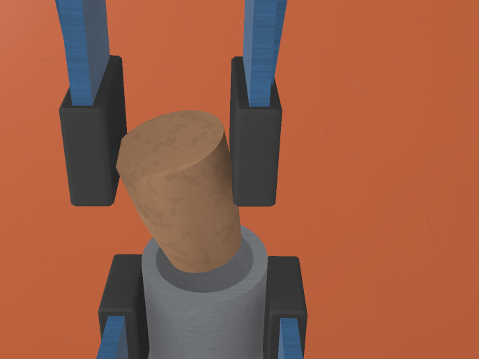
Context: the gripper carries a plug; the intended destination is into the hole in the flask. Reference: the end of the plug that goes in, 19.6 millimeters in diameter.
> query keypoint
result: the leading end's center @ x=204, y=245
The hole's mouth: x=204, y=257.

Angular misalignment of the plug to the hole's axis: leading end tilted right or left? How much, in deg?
Right, 14°
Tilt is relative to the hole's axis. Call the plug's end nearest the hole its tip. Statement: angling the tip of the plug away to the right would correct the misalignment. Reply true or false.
false
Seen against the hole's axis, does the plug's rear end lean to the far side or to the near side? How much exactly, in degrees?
Near side, 1°
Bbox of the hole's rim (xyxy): [155, 225, 253, 292]
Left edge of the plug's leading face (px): x=168, y=252
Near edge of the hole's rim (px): x=205, y=292
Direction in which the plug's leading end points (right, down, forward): [0.24, 0.79, 0.57]
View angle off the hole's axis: 47°
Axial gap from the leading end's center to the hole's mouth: 3.5 mm
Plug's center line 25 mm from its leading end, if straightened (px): x=202, y=140
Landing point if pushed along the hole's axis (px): x=204, y=258
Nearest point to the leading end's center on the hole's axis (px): x=204, y=244
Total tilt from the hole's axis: 14°
